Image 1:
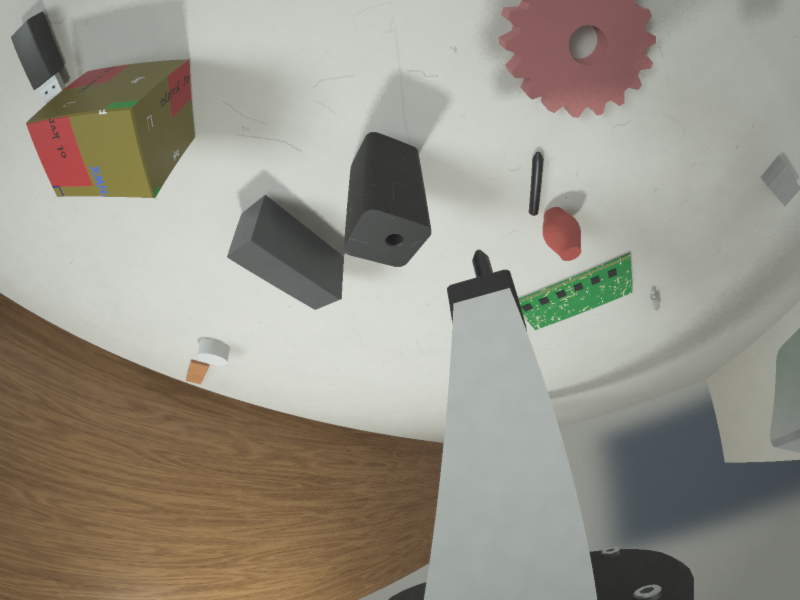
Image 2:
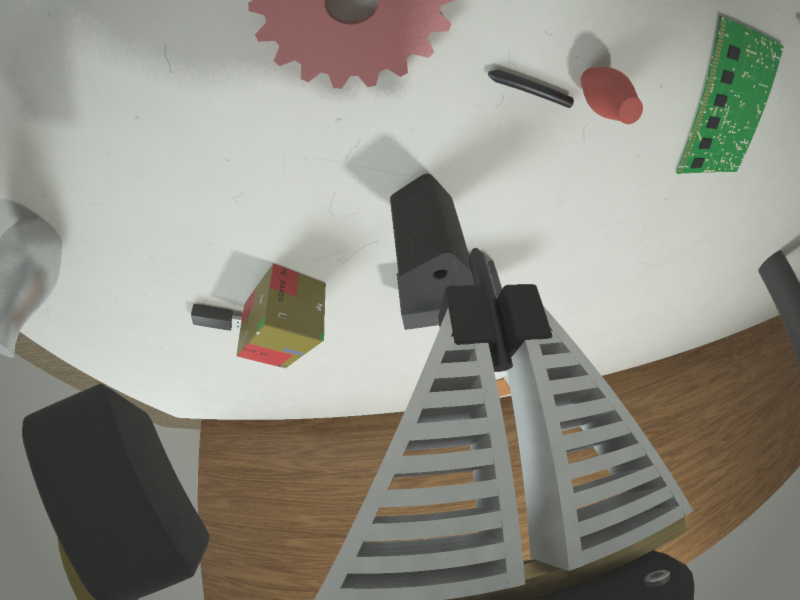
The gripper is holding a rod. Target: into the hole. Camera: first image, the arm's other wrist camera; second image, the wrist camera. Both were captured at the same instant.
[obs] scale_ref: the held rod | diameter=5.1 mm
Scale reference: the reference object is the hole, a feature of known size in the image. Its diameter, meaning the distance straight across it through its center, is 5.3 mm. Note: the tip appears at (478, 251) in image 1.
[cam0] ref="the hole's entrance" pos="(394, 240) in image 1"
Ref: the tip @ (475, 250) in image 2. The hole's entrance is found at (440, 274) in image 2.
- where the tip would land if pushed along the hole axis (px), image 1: (472, 228)
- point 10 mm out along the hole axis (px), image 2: (445, 297)
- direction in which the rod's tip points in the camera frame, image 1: [-0.06, -0.83, 0.55]
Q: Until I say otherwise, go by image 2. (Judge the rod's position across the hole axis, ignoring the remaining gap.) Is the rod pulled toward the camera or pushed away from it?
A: pulled
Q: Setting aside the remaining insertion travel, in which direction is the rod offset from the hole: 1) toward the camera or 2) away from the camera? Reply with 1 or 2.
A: 1
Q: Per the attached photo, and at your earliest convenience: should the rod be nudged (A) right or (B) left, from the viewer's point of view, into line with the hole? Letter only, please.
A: B
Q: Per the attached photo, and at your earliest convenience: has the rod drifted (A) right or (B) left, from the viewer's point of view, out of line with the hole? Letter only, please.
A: A
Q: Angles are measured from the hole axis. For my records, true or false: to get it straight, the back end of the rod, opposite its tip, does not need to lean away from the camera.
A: False
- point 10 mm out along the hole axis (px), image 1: (396, 265)
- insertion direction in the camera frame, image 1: [-0.05, -0.86, 0.52]
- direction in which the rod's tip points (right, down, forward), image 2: [-0.06, -0.83, 0.55]
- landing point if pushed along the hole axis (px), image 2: (468, 227)
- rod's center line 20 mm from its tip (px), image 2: (489, 308)
